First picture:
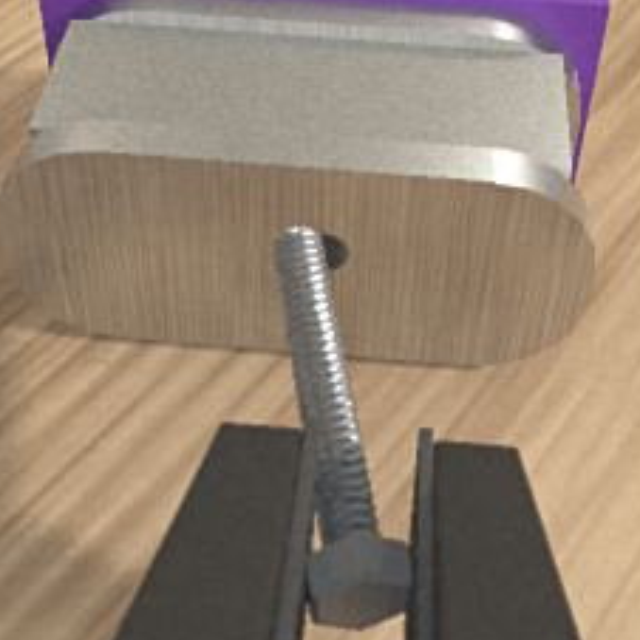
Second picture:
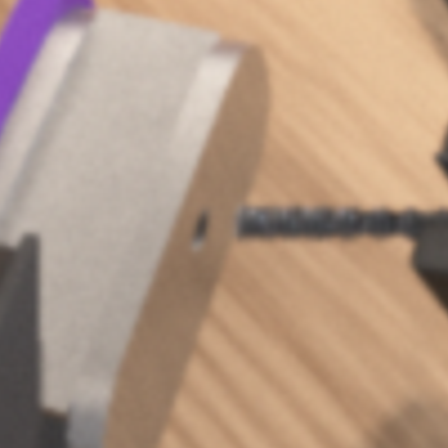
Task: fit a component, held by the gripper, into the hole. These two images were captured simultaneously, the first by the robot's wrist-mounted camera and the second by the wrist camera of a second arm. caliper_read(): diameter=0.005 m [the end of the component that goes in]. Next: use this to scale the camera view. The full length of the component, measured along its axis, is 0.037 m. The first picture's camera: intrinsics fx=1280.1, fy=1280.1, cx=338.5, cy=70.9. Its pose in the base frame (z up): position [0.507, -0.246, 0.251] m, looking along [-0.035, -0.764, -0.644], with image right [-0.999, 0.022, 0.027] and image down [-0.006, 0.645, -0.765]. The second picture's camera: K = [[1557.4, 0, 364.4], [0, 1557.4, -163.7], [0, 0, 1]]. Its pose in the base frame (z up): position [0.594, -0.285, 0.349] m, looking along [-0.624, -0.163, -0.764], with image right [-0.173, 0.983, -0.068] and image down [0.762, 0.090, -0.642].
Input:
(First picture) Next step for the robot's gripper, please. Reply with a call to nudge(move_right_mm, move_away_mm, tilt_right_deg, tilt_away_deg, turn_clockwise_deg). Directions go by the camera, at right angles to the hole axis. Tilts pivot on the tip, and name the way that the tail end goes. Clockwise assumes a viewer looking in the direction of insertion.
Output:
nudge(2.6, 9.3, -14, 1, 0)
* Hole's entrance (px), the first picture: (321, 252)
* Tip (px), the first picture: (296, 242)
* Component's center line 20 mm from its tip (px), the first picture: (328, 416)
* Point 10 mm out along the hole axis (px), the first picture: (312, 327)
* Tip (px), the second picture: (238, 222)
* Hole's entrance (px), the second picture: (201, 229)
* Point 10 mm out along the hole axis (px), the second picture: (268, 245)
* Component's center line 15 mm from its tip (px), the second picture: (350, 223)
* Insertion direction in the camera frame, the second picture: [-0.96, -0.17, 0.23]
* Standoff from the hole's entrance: 7 mm
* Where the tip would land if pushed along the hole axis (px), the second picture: (186, 210)
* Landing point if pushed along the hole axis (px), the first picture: (304, 188)

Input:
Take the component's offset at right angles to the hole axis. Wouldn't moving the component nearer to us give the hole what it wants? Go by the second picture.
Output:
No

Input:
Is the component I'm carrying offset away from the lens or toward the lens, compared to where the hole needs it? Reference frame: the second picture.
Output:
It's offset toward the lens.
